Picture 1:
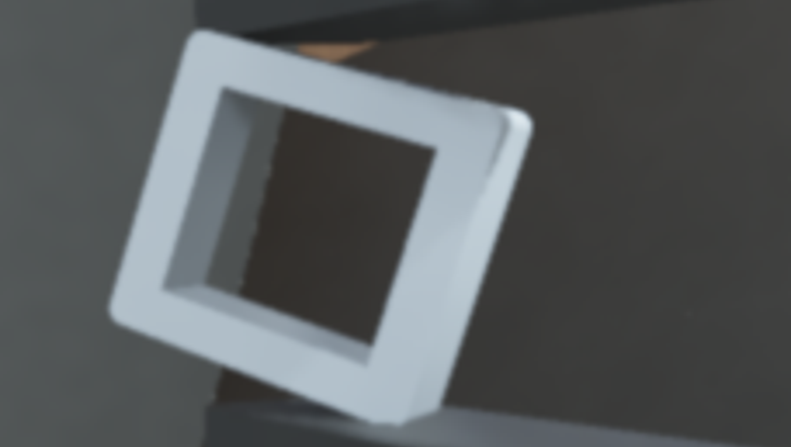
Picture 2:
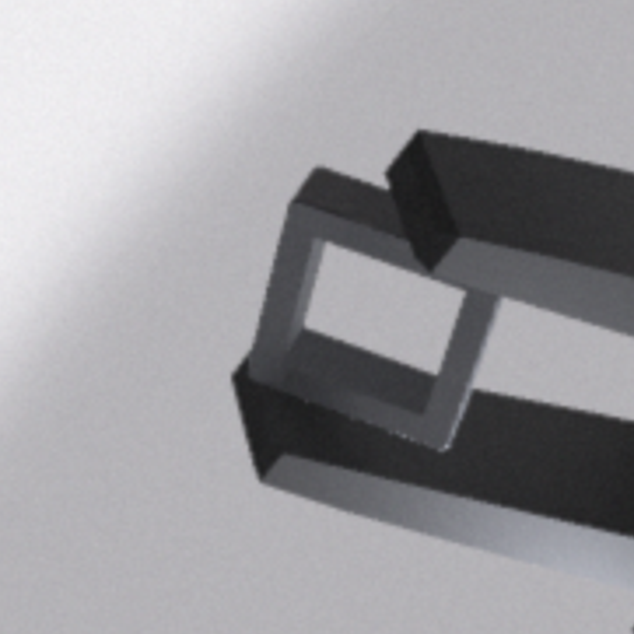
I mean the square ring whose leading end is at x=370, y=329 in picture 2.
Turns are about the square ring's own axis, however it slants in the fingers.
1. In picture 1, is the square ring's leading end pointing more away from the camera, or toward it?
Away
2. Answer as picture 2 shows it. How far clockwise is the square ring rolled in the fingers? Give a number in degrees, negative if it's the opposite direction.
-18.7
